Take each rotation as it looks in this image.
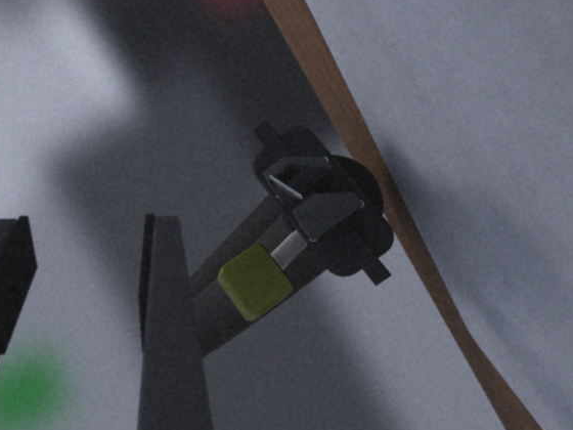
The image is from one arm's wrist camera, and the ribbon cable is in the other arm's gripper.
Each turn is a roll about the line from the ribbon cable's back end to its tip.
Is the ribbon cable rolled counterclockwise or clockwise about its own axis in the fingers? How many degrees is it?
Counterclockwise, 19°
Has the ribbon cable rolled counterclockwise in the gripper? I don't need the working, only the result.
Yes
